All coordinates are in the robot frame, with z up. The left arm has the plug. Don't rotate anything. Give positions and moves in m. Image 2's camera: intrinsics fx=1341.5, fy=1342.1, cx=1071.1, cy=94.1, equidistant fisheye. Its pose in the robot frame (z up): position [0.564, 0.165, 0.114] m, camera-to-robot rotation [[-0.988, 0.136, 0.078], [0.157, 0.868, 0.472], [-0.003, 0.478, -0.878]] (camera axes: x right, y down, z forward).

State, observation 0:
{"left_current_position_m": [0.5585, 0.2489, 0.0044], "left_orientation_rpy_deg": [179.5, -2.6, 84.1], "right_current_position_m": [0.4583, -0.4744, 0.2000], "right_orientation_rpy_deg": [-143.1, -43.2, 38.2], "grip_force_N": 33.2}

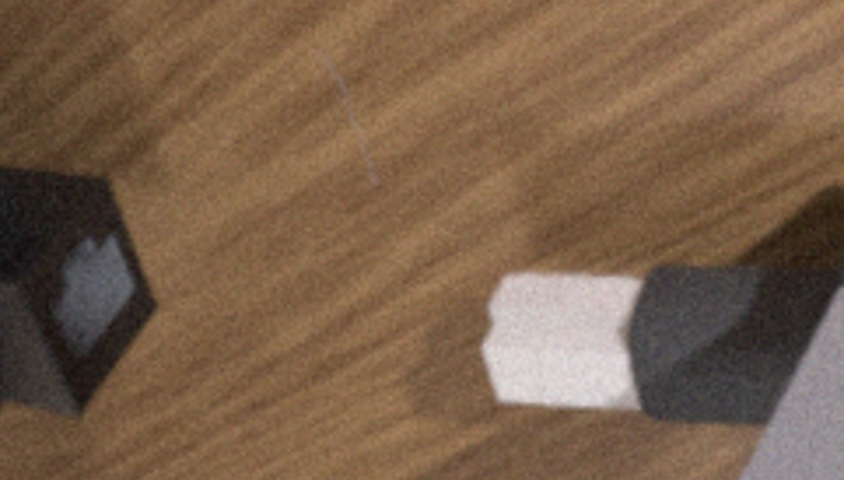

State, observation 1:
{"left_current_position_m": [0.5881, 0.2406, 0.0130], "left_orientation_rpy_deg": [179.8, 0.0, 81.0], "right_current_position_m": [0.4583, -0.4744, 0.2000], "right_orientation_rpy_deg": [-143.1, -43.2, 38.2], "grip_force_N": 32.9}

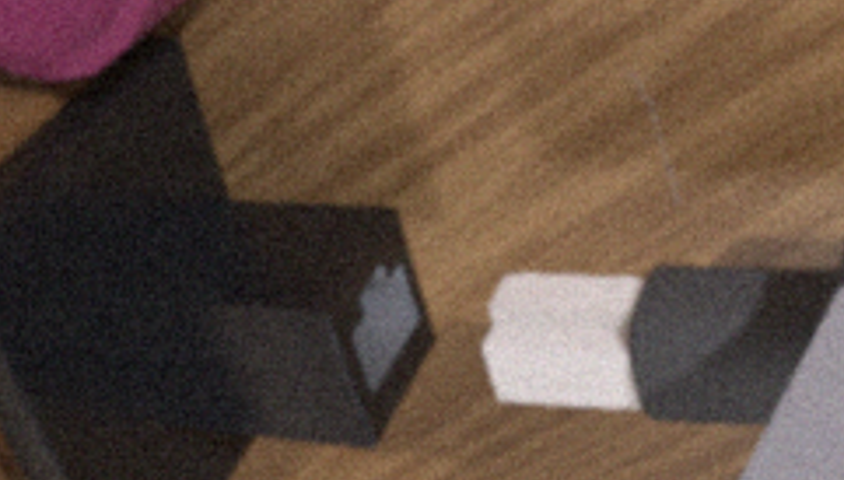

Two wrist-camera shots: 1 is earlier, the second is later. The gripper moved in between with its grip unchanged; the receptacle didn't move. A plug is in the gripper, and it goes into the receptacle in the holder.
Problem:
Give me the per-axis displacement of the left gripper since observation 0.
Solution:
[0.0296, -0.0083, 0.0086]
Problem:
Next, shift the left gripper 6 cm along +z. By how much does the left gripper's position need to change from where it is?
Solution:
[0.0000, 0.0000, 0.0600]
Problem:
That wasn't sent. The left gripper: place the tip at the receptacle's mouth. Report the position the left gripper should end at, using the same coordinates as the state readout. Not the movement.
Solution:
[0.6018, 0.2383, 0.0130]
